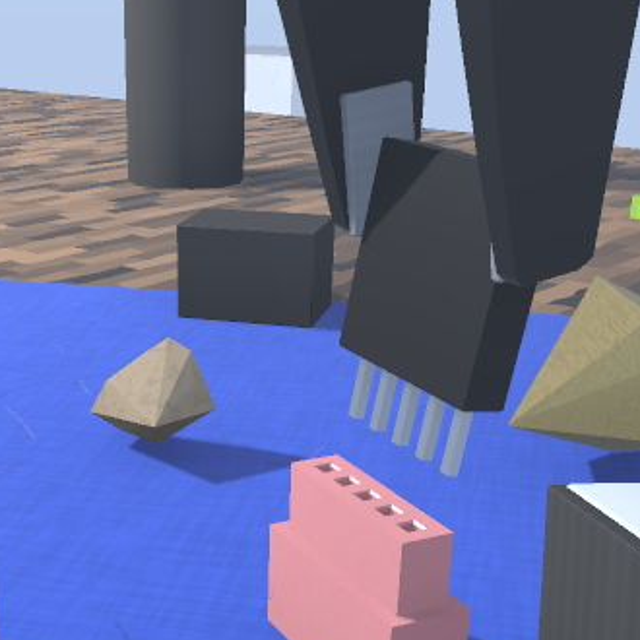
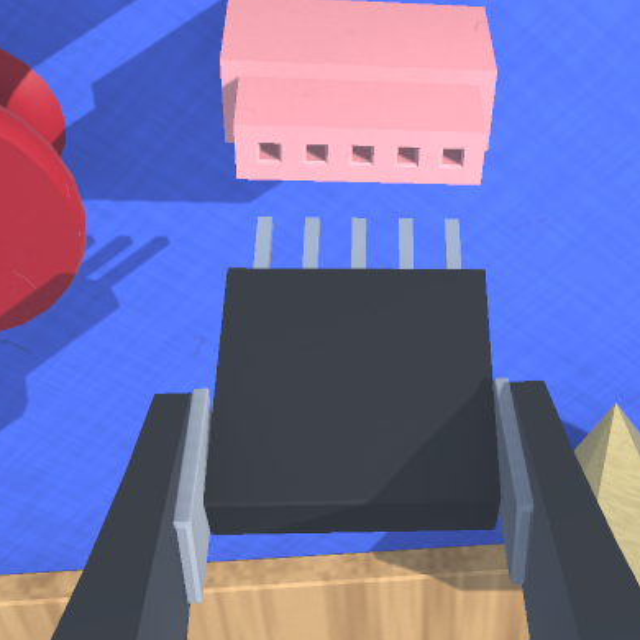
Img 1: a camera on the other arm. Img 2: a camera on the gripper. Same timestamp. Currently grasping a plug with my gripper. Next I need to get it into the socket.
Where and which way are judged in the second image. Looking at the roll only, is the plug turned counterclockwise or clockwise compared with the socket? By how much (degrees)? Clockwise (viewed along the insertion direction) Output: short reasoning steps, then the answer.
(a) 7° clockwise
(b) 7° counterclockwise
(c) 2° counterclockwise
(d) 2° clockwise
Across its tip, its midline runs from (258, 221) to (458, 223)
Matched to the socket, that would run from (258, 218) to (458, 226)
So it's rolled about 2° counterclockwise
=> c
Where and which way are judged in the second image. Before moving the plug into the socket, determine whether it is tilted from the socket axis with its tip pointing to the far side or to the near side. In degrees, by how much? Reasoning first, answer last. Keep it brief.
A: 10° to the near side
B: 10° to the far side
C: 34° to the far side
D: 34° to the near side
If it were straight, the plug would be seen about 38° from end-on
It's seen about 48° from end-on
Its back end leans 48 - 38 = 10° to the far side, so its tip points to the near side
=> A
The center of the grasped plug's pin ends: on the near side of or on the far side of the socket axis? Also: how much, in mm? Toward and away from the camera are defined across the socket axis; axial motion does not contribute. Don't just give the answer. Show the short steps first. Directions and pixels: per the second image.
The second image: tip at (359, 222), socket at (361, 155)
The first image: tip at (399, 443), socket at (367, 495)
Let g be the gap along the axis, d the offset away from the second image's camera, and s the offset to the right in the second image
s ≈ -0.4 mm
In the second image it looks 7.3 mm out along the axis: 0.58 g + 0.82 d = 7.3
In the first image it looks 6.8 mm out along the axis: 0.92 g + 0.23 d + 0.33 s = 6.8
Solving: g = 6.4 mm, d = 4.3 mm
=> 4.3 mm to the far side
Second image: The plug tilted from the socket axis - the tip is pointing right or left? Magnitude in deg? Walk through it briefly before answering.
Tip at (359, 222)
30 mm back along its center line: (355, 460)
If it were straight, that would be at (364, 427)
The difference has a component of 10.7 px left
At about 10.87 px/mm, that's 10.7 / 10.87 = 1.0 mm
Its back end leans asin(1.0 / 30) = 2° that way, so its tip points right
=> 2° right
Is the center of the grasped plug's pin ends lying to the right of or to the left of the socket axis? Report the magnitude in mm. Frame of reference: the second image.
0.4 mm left
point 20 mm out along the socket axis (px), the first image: (375, 345)
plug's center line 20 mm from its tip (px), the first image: (436, 290)
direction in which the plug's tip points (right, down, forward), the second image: [-0.06, -0.80, 0.60]
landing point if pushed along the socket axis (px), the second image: (358, 186)
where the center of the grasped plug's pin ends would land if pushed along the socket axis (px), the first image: (396, 490)
